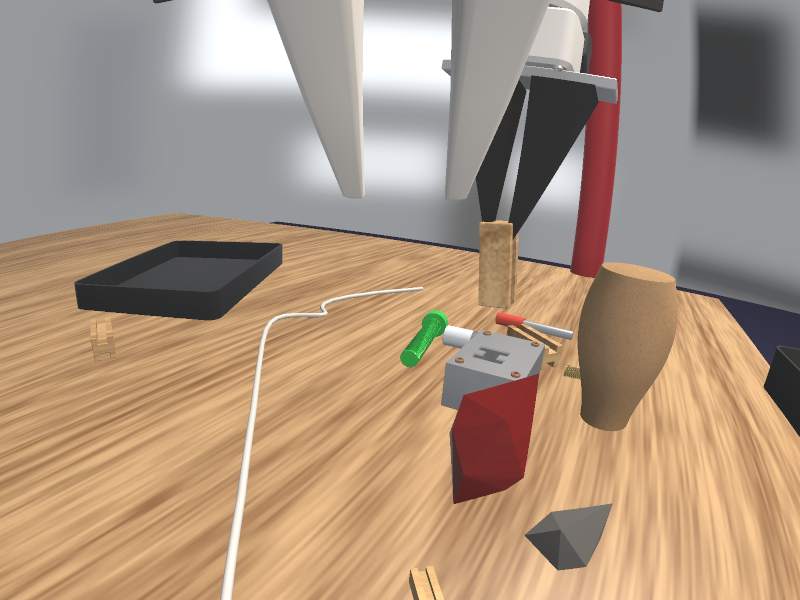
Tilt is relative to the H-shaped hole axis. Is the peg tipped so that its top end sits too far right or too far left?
left

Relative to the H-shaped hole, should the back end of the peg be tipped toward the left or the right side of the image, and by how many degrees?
Toward the right side, 5 degrees
